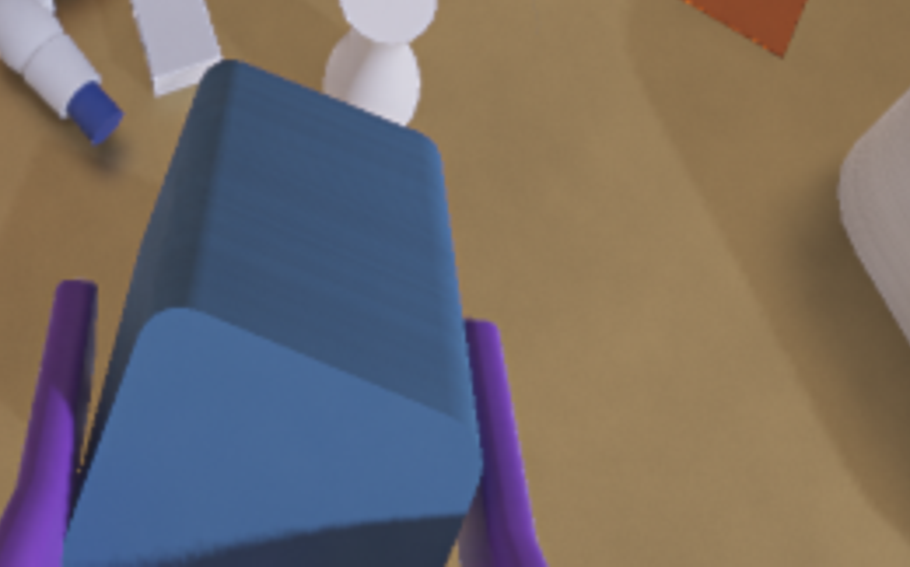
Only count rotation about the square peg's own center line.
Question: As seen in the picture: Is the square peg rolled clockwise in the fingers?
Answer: yes
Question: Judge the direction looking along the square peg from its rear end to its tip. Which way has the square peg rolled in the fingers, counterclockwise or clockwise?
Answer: clockwise
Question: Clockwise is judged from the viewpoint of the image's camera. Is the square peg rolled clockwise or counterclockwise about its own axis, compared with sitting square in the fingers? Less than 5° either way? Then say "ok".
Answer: clockwise
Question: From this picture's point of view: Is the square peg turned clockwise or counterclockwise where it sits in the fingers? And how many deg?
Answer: clockwise, 15°
